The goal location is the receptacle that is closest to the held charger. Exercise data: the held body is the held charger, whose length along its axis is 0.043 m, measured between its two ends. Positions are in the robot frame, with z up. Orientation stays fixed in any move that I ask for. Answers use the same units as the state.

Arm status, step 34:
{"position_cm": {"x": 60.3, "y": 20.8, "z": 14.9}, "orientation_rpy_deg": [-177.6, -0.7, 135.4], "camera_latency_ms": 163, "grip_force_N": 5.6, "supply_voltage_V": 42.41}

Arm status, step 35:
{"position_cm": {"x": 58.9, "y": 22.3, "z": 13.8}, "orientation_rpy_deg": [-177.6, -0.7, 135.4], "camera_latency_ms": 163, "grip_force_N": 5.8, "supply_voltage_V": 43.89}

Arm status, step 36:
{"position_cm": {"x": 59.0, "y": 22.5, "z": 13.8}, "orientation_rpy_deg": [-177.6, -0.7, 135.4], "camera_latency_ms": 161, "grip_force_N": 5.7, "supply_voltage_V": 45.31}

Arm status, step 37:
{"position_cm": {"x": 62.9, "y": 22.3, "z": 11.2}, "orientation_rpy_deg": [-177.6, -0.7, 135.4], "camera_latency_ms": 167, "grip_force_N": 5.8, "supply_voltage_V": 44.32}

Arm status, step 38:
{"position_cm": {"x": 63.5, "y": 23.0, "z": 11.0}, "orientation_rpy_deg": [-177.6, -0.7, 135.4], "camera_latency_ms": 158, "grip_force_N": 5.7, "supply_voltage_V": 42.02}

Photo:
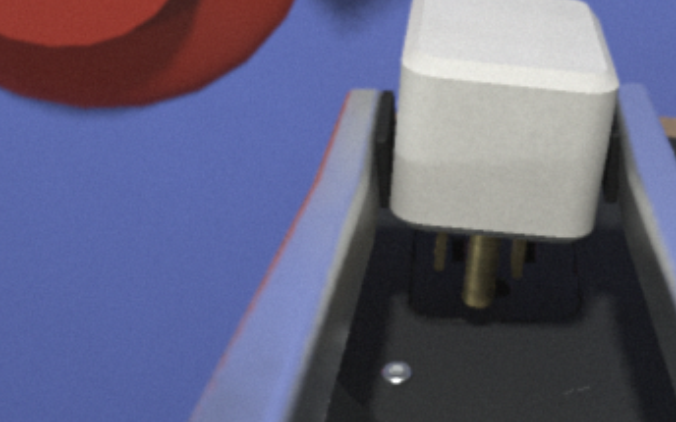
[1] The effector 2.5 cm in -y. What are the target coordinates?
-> {"x": 63.5, "y": 20.5, "z": 11.0}
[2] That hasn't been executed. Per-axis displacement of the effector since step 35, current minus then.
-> {"x": 4.6, "y": 0.7, "z": -2.8}
